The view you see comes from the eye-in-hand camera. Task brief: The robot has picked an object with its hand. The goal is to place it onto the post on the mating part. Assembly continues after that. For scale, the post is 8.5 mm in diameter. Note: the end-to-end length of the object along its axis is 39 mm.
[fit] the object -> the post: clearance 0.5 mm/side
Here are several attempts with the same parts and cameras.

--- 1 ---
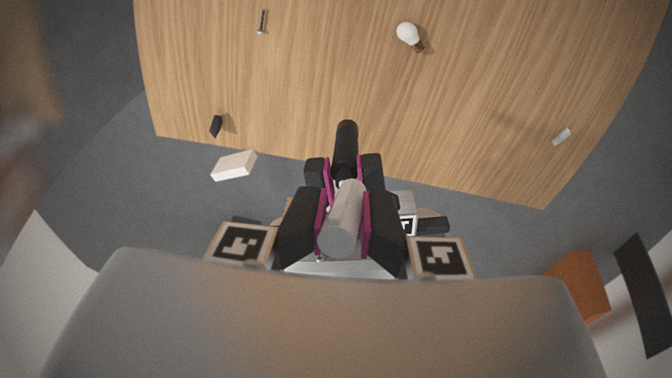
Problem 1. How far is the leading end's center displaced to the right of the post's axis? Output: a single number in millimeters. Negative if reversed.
+4
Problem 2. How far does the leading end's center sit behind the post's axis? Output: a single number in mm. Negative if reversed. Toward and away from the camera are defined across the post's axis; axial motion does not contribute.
-2
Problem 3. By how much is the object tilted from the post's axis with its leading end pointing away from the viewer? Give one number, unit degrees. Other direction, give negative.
+12
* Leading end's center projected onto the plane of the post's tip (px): (352, 188)

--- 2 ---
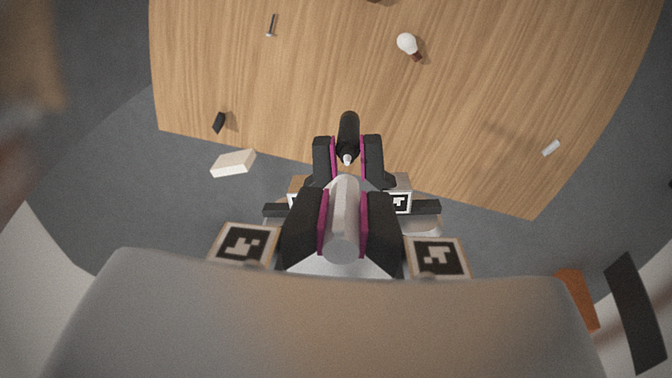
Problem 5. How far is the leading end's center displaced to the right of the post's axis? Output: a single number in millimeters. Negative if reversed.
0
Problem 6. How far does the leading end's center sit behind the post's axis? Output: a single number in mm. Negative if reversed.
0
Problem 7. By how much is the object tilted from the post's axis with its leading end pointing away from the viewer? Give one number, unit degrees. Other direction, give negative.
0
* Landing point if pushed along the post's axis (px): (346, 163)

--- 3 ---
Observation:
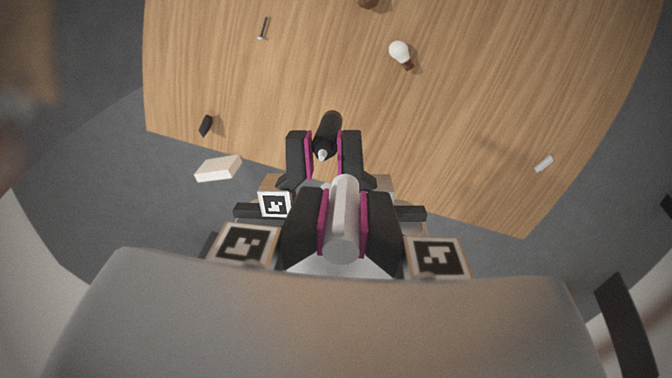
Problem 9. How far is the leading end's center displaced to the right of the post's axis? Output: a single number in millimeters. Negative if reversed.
+12
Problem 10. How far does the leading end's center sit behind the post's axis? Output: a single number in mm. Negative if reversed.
+6
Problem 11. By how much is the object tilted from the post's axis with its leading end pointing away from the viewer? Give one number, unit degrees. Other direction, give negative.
-4
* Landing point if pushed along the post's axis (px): (346, 175)

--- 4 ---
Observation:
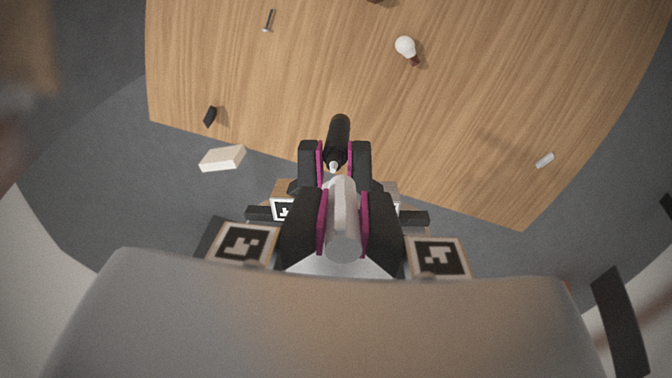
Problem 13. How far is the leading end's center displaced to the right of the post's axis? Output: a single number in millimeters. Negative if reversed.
+5
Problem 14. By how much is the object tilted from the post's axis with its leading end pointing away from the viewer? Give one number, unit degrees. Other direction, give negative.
+2
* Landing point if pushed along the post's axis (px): (343, 171)
